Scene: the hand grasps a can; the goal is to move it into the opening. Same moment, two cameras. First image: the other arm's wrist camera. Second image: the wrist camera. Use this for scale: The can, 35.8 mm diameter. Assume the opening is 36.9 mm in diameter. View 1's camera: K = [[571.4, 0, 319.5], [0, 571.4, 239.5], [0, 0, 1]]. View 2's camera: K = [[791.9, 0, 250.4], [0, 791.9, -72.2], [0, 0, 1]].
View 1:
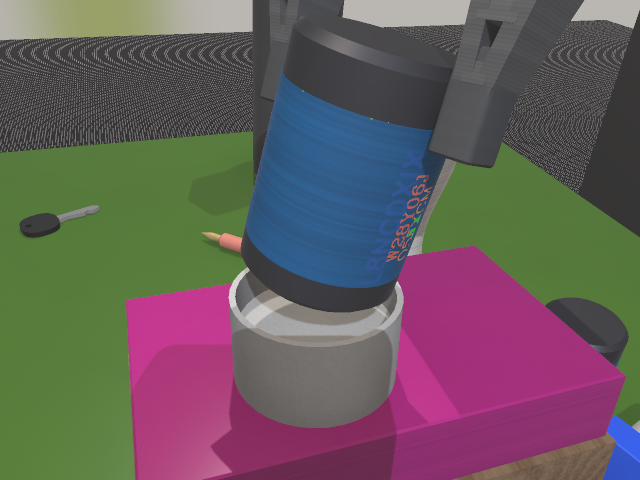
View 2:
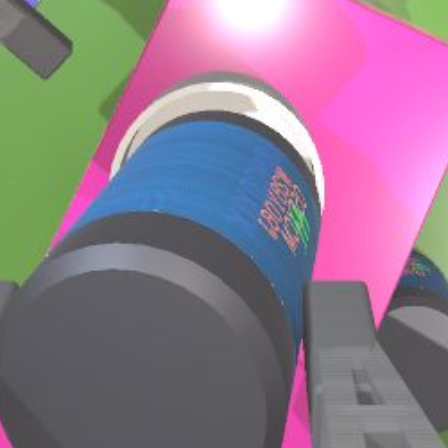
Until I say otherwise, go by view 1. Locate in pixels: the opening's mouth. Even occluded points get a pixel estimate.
(316, 291)

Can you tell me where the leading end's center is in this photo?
(316, 268)

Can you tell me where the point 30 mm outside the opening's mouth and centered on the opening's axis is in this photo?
(318, 169)

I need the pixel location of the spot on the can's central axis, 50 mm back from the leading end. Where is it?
(385, 49)

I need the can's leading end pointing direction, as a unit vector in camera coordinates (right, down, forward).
[-0.26, 0.85, 0.46]

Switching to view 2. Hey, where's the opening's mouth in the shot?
(216, 191)

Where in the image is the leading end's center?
(221, 204)

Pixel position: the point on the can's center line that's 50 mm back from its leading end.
(133, 393)

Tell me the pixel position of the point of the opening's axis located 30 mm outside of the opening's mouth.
(207, 241)

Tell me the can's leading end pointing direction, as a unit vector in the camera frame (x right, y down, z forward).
[0.17, -0.09, 0.98]

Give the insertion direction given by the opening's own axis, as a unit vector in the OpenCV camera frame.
[0.00, 0.09, 1.00]

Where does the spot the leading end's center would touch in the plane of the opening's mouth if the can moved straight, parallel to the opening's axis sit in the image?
(222, 197)

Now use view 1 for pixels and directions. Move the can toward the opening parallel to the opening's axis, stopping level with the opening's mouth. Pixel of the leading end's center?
(316, 287)

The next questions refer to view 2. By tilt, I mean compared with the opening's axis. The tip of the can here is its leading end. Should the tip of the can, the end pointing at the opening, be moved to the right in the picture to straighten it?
No

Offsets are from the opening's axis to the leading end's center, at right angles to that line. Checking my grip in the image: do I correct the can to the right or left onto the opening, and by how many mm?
Left, 1.2 mm

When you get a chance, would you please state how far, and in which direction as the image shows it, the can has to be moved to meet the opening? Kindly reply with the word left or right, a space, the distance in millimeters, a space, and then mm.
left 1.2 mm

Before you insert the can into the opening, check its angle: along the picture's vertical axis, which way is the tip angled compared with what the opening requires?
Up

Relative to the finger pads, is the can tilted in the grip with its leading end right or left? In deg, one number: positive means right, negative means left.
10

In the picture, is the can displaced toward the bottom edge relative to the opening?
Yes

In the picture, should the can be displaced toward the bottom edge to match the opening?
No
